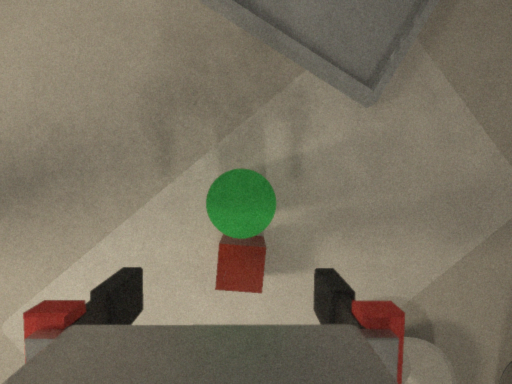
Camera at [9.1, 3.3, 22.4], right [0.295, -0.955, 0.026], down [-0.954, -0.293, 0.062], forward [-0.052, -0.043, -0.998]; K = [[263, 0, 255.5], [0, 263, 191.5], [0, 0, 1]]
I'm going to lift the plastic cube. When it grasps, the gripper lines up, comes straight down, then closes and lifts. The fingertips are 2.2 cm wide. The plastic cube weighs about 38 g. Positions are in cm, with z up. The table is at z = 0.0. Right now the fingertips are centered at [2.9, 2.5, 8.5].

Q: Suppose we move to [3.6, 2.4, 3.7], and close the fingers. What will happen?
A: The fingers miss it, and close on air.

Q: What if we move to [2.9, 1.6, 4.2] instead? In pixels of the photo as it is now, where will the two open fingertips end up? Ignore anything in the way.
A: [180, 266] and [310, 266]

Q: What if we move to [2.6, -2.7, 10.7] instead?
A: [230, 346] and [425, 345]
